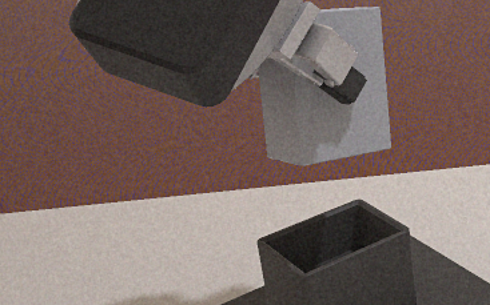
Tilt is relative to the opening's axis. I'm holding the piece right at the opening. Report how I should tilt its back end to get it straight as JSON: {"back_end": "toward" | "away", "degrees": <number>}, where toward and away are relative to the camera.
{"back_end": "toward", "degrees": 14}

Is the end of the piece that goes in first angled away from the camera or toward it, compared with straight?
toward

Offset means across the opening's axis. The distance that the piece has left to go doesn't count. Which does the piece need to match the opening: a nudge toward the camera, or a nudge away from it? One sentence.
It needs a nudge away from the camera.

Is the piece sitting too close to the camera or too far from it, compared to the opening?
Too close

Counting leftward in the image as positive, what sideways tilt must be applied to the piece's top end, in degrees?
3°

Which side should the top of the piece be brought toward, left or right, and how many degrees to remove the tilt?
Left, 3°

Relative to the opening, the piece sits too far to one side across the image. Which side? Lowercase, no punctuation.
right
